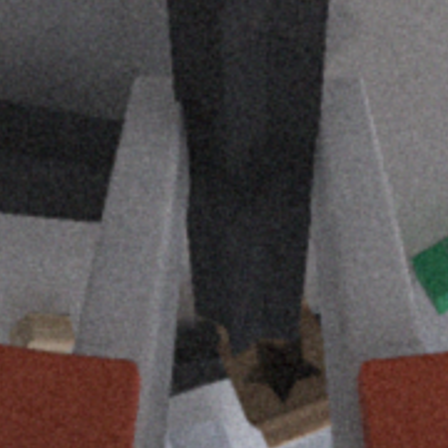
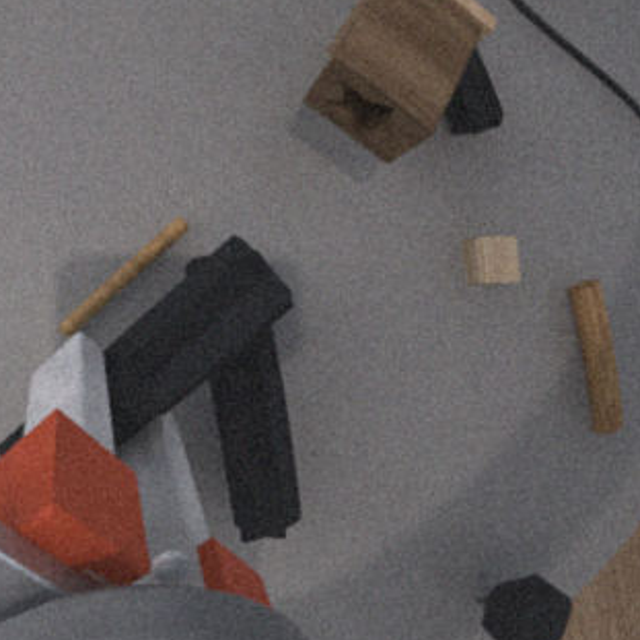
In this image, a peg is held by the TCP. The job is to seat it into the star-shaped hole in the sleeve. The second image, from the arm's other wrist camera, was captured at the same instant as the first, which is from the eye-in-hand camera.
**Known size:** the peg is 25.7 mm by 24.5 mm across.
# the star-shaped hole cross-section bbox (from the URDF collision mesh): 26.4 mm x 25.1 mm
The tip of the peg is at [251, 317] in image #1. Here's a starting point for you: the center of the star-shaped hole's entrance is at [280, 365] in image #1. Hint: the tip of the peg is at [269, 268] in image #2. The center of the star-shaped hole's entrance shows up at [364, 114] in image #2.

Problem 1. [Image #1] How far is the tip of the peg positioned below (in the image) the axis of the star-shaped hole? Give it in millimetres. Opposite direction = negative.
0.0
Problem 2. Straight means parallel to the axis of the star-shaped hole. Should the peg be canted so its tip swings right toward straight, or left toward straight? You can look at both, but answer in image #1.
Right
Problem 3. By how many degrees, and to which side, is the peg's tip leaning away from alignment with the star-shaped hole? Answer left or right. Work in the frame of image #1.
9 degrees, left
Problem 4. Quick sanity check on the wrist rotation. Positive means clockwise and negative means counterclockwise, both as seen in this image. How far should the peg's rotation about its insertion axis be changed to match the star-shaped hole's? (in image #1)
-20°
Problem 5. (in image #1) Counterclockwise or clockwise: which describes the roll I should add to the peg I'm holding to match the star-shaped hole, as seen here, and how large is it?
Counterclockwise, 20°.
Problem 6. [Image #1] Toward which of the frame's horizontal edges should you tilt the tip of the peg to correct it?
Toward the top edge
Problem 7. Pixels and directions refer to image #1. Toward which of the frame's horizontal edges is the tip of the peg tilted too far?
Toward the bottom edge
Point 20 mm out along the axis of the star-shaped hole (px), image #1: [271, 351]
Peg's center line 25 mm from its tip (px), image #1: [251, 258]
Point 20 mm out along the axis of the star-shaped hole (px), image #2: [334, 164]
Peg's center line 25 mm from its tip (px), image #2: [199, 329]
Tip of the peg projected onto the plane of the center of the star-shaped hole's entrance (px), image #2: [364, 114]
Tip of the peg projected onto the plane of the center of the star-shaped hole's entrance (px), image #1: [280, 365]
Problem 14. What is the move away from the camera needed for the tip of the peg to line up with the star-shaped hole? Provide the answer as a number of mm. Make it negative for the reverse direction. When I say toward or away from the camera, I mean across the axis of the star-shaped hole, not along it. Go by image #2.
0.0
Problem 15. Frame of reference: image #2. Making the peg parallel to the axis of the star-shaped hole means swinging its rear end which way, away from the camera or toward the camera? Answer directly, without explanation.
Toward
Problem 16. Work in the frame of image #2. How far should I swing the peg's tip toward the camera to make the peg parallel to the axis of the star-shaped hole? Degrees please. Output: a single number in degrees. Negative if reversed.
-8
